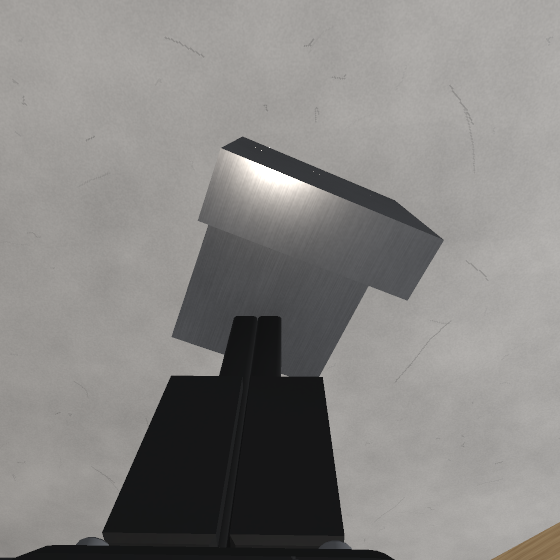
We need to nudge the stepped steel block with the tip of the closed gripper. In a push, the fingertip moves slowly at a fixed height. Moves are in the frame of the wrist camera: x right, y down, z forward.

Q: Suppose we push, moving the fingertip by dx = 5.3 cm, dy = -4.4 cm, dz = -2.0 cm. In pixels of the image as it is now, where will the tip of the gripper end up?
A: (426, 197)

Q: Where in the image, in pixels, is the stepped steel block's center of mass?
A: (289, 256)

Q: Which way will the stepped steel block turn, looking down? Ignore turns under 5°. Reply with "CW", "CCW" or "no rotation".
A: CCW

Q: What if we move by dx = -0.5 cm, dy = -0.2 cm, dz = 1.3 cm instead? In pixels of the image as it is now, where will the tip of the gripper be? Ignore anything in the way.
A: (247, 321)
